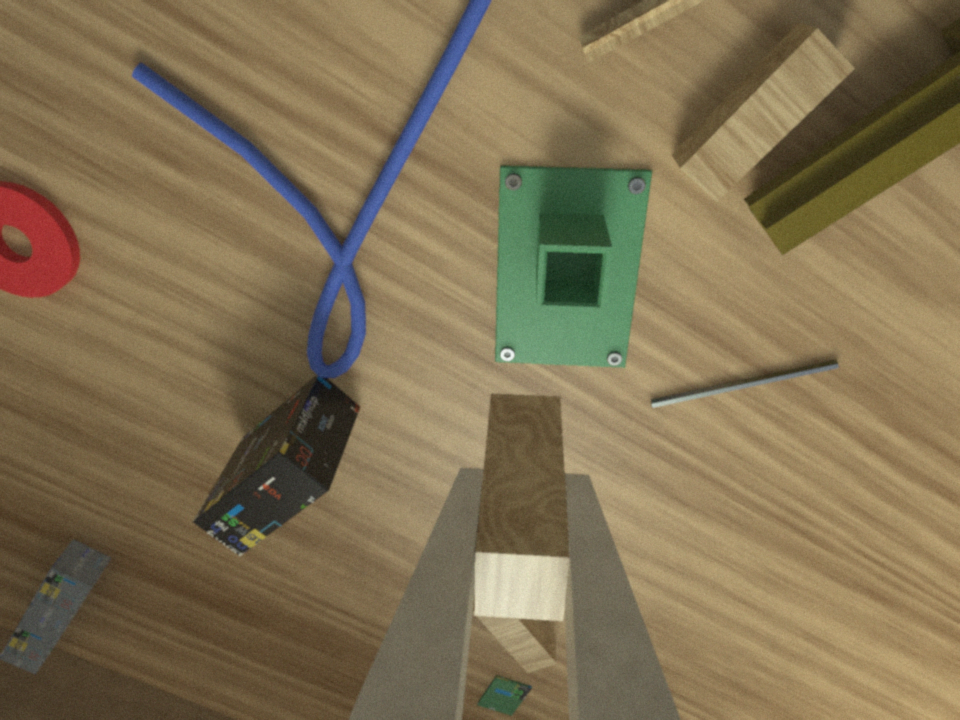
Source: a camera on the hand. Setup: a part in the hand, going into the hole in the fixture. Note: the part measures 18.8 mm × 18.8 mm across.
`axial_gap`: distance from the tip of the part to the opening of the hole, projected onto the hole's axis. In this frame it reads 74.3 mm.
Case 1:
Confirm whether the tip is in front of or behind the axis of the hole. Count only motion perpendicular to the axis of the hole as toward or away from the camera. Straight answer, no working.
Behind

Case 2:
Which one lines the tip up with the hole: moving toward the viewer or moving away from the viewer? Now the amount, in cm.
0.91 cm toward

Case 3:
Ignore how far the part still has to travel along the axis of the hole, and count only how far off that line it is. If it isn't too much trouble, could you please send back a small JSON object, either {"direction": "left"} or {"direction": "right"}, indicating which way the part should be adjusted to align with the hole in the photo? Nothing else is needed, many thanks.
{"direction": "right"}

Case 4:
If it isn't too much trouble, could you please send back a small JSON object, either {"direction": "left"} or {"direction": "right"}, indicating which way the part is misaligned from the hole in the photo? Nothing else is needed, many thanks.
{"direction": "left"}

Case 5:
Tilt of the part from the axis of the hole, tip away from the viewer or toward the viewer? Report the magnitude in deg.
0.2° away

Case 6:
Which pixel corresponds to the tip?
(524, 423)

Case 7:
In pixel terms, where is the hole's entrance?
(573, 279)

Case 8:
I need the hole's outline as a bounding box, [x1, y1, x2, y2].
[543, 252, 603, 304]

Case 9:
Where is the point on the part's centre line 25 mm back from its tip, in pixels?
(522, 482)

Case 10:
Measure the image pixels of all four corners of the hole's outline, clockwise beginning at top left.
(547, 252), (603, 254), (597, 304), (543, 302)

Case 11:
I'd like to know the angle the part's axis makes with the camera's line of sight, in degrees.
35.8

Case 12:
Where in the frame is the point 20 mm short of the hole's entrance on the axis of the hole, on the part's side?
(575, 303)

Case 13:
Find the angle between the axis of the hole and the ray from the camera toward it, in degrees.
24.3

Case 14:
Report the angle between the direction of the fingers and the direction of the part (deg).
1.2

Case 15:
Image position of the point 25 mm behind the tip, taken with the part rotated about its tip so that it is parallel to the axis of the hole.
(522, 483)

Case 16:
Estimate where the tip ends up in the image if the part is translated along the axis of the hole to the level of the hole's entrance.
(526, 304)

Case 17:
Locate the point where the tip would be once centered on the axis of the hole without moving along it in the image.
(586, 393)
